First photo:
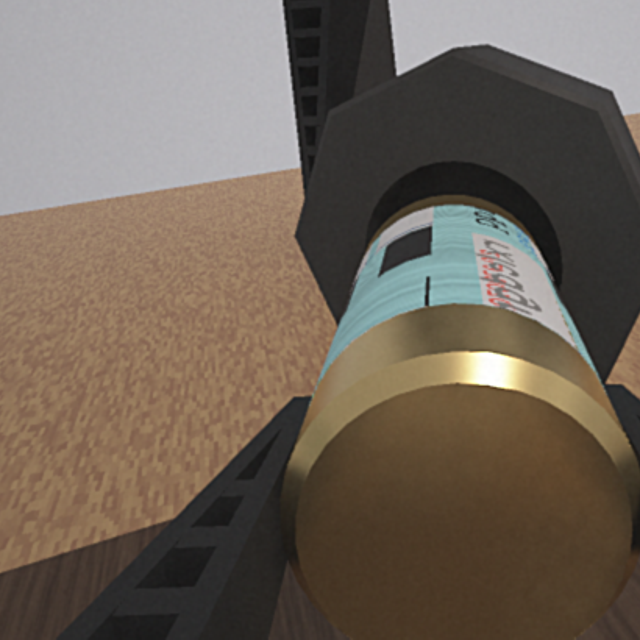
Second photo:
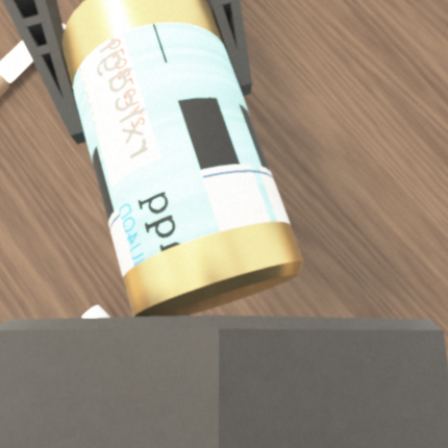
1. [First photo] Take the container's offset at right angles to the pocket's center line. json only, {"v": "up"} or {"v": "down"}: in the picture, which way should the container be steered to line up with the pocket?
{"v": "up"}
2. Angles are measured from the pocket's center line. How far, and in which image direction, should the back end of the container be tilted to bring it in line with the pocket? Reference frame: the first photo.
18° to the left
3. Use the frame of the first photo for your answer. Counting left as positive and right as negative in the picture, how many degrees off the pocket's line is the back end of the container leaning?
-18°
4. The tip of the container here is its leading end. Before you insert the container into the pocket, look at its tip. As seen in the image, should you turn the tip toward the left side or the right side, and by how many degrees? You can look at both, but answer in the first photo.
The right side, 18 degrees
